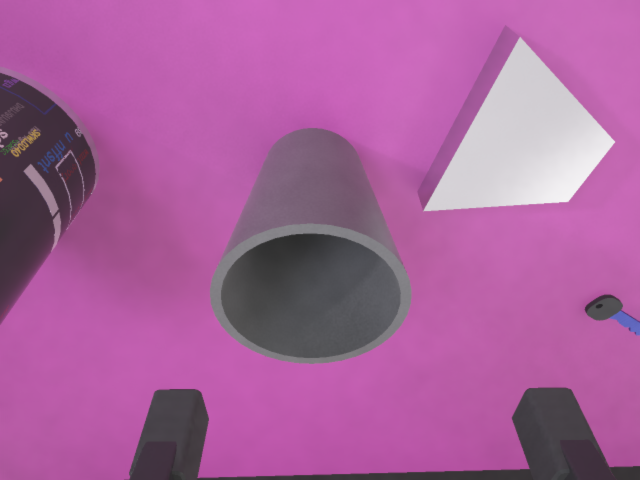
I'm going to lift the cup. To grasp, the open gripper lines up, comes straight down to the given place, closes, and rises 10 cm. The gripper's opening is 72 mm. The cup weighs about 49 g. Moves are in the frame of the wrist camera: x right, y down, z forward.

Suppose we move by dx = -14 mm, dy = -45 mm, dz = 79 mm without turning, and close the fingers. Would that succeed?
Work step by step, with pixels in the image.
Open fingertips: (221, 222) and (399, 221)
Their height above the table: 37 mm
Way in: clear.
The fingers overlap it by 45 mm from their tips.
Width at the pads: 60 mm
Once gripped, the pads press on it head-on.
Weight: about 49 g
Center of mass: (312, 224), 1 mm horizontally from the middle of where it's gripped
The pads can hold that.
Answer: Yes.

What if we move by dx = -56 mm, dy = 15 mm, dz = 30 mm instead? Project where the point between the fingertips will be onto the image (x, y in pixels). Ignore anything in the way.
(165, 419)

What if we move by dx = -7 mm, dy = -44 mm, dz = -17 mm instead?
(332, 210)

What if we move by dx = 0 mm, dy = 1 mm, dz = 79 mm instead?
(343, 335)
